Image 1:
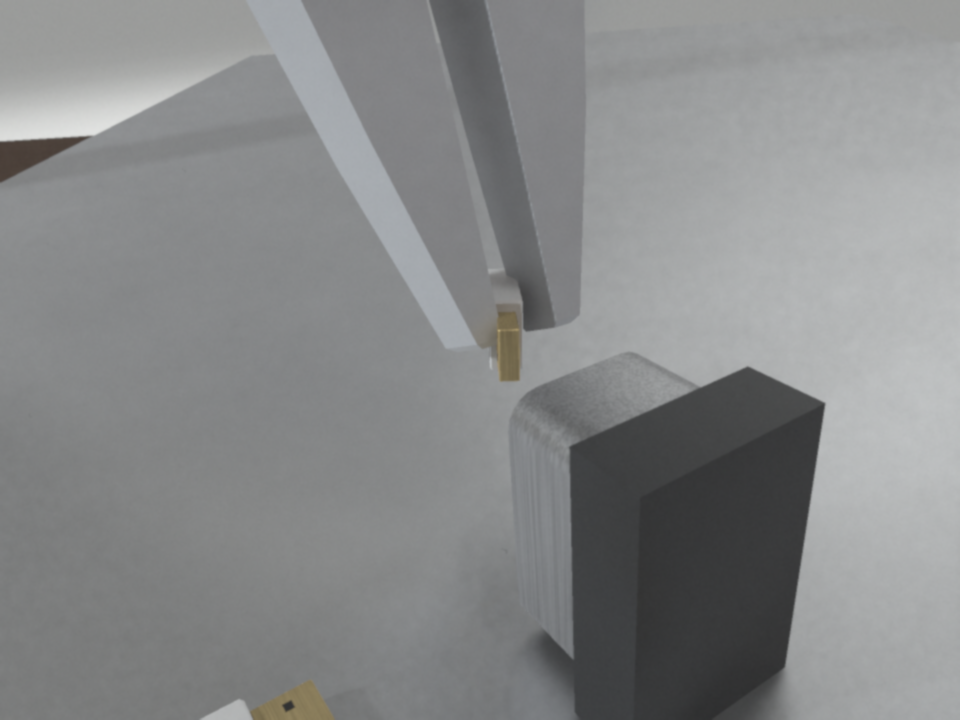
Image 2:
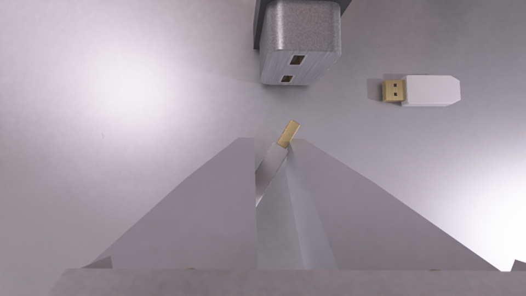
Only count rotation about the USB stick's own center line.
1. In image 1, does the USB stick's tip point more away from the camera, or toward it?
Toward

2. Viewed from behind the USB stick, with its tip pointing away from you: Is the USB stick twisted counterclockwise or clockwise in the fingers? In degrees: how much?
Counterclockwise, 3°

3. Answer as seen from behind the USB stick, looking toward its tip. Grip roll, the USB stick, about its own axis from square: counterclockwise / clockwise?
Counterclockwise

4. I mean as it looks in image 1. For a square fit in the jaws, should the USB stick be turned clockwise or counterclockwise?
Counterclockwise
